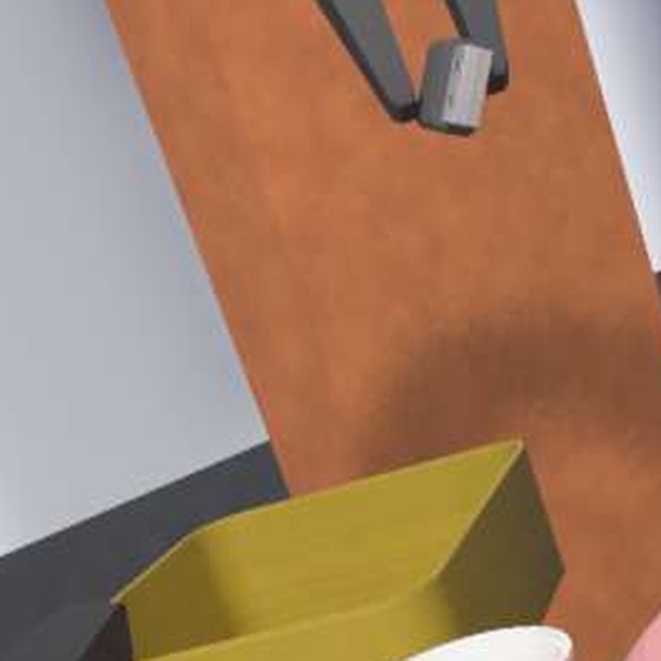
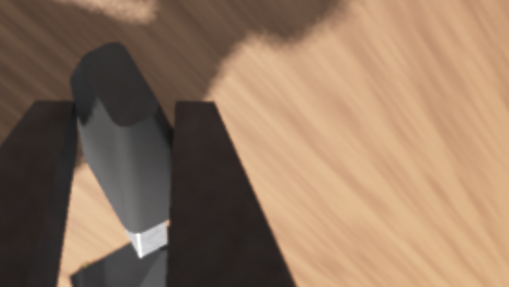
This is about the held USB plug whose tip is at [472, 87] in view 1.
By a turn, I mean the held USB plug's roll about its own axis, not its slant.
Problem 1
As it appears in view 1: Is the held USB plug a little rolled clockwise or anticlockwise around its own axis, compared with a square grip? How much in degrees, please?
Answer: Clockwise, 29°
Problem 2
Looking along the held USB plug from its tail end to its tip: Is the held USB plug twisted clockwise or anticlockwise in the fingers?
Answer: Anticlockwise
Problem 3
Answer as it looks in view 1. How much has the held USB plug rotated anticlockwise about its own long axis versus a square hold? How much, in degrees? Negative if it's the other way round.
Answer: -29
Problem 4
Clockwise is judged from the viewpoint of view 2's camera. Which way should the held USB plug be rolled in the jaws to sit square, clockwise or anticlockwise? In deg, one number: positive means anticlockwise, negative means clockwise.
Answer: -29
